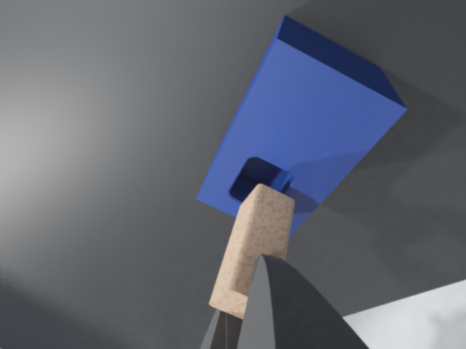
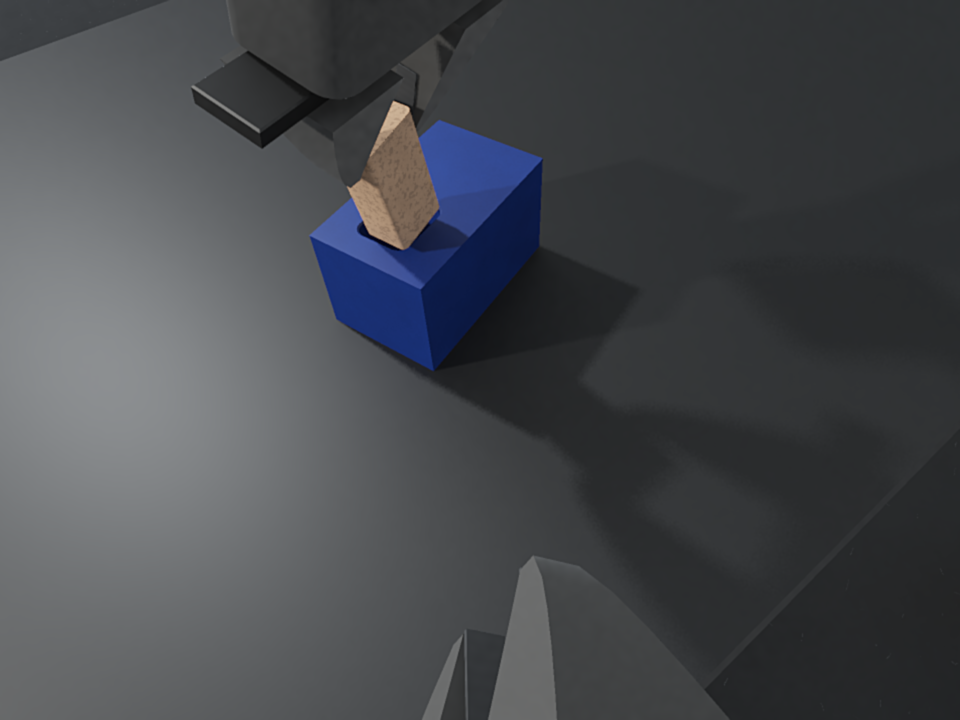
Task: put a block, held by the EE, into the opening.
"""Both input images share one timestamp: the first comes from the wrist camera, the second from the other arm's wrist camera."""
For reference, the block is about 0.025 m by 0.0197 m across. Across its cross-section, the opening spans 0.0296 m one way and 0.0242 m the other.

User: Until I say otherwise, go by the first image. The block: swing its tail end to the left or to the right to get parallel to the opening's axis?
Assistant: right
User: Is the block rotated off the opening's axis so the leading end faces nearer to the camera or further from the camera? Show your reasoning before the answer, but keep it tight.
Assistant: Leading end at (266, 204)
50 mm back along its center line: (240, 306)
If it were straight, that would be at (251, 297)
The difference has a component of 13.9 px further from the camera
At about 1.46 px/mm, that's 13.9 / 1.46 = 9.5 mm
Its tail end leans asin(9.5 / 50) = 11° that way, so its leading end points nearer to the camera
Final answer: nearer
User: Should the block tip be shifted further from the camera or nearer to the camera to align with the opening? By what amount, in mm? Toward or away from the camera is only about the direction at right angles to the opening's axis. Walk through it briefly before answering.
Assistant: The first image: leading end at (266, 204), opening at (260, 186)
The second image: leading end at (404, 218), opening at (399, 219)
Let g be the gap along the axis, d the offset away from the first image's camera, and s the offset to the right in the first image
s ≈ 4.4 mm
In the first image it looks 7.9 mm out along the axis: 0.63 g + 0.78 d - 0.02 s = 7.9
In the second image it looks 0.1 mm out along the axis: 0.75 g - 0.6 d - 0.27 s = 0.1
Solving: g = 6.0 mm, d = 5.4 mm
Final answer: 5.4 mm nearer
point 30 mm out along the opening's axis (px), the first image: (251, 231)
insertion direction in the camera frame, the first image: [0.19, -0.58, 0.79]
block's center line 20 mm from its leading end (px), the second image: (390, 185)
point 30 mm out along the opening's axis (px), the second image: (388, 159)
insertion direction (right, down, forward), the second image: [0.04, 0.59, 0.80]
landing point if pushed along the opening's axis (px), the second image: (405, 230)
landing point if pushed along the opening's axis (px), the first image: (267, 196)
